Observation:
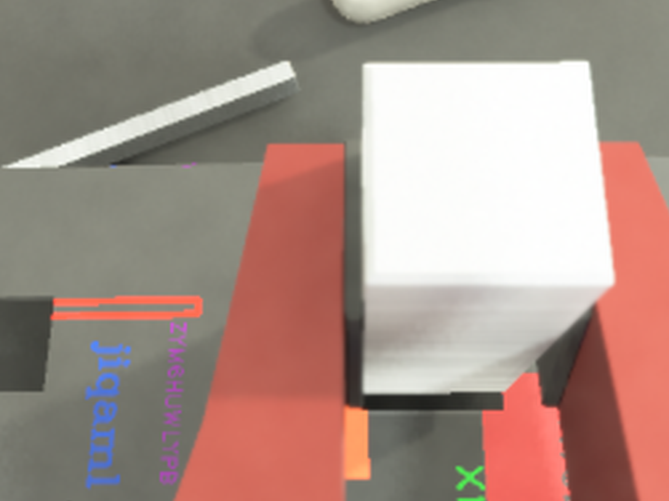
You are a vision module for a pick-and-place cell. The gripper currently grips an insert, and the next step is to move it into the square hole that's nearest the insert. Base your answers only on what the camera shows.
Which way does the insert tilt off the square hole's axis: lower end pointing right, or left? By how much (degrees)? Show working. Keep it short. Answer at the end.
Lower end at (430, 322)
30 mm back along its center line: (459, 236)
If it were straight, that would be at (441, 241)
The difference has a component of 17.8 px right
At about 13.95 px/mm, that's 17.8 / 13.95 = 1.3 mm
Its top leans asin(1.3 / 30) = 2° that way, so its lower end points left
=> 2° left

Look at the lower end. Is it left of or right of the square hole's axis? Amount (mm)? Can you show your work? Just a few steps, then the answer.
Lower end at (430, 322), square hole at (430, 338)
Gap along the axis ≈ 4.1 mm
Pushed straight in, it lands at (428, 330)
Its miss has a component of 0.8 px left
Scale that way ≈ 9.62 px/mm
Offset = 0.8 / 9.62 = 0.1 mm
=> 0.1 mm left

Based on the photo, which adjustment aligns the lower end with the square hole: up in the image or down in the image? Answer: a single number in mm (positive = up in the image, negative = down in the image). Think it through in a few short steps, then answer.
Lower end at (430, 322), square hole at (430, 338)
Gap along the axis ≈ 4.1 mm
Pushed straight in, it lands at (428, 330)
Its miss has a component of 8.2 px up in the image
Scale that way ≈ 9.68 px/mm
Offset = 8.2 / 9.68 = 0.8 mm
=> -0.8

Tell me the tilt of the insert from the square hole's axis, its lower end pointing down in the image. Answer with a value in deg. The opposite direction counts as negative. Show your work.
Lower end at (430, 322)
30 mm back along its center line: (459, 236)
If it were straight, that would be at (441, 241)
The difference has a component of 4.7 px up in the image
At about 13.49 px/mm, that's 4.7 / 13.49 = 0.3 mm
Its top leans asin(0.3 / 30) = 1° that way, so its lower end points down in the image
=> 1

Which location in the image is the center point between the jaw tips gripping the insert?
(445, 193)

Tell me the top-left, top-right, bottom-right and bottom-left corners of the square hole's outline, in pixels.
(360, 271), (495, 269), (504, 409), (361, 410)

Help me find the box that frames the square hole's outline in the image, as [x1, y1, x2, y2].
[360, 269, 504, 410]

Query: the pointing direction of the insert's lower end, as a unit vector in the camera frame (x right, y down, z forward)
[0.01, 0.40, 0.92]

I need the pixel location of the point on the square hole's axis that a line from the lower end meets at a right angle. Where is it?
(431, 331)
